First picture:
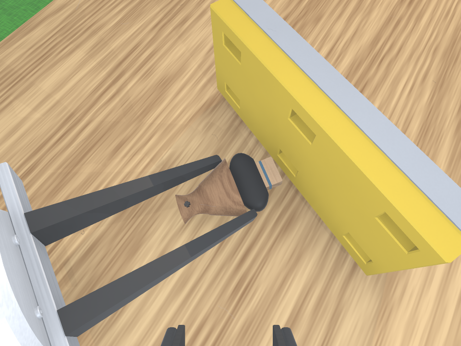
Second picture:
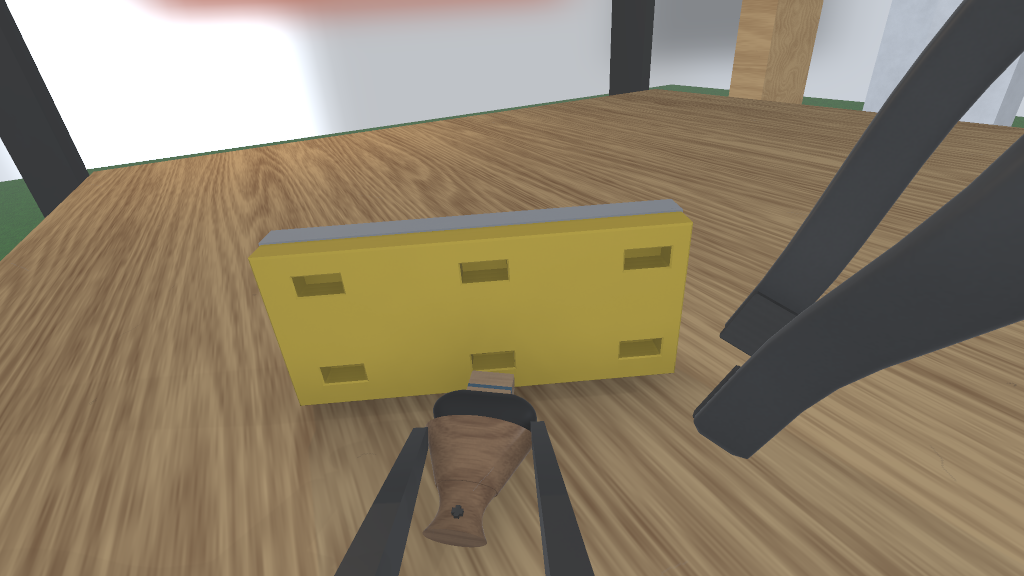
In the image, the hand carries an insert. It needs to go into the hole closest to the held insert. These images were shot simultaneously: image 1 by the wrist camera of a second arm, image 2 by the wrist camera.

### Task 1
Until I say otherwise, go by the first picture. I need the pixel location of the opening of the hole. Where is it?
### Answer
(287, 162)
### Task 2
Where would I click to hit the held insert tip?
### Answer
(276, 170)
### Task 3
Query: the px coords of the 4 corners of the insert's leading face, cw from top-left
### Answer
(271, 157), (282, 180), (281, 183), (271, 161)
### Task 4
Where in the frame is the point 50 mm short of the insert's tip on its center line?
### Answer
(205, 199)
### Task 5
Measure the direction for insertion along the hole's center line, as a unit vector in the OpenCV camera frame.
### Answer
[0.84, -0.51, 0.20]
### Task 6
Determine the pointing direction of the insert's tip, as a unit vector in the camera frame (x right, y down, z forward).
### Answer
[0.93, -0.37, 0.01]
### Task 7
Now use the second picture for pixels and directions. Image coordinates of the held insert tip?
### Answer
(493, 378)
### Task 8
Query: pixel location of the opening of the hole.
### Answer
(493, 361)
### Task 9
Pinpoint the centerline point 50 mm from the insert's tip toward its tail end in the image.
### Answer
(466, 487)
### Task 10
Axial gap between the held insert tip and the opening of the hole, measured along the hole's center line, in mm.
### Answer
7.6 mm
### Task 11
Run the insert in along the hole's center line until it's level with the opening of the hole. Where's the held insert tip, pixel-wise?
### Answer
(493, 367)
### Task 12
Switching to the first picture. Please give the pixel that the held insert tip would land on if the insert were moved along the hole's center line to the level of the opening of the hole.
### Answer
(286, 164)
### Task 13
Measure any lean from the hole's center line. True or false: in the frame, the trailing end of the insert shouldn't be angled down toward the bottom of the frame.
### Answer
False
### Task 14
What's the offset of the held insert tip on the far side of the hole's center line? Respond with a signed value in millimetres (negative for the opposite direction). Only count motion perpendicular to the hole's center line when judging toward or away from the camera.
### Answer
3.1
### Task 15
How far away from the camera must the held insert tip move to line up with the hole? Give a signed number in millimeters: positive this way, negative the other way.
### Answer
-3.1
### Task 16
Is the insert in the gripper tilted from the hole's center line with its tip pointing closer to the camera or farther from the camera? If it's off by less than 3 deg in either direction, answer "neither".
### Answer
closer
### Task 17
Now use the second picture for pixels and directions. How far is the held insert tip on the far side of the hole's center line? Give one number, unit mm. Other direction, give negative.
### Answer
3.1
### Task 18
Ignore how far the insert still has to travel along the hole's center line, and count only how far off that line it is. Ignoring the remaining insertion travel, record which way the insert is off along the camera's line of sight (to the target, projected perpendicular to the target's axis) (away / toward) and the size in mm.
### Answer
Away, 3.1 mm
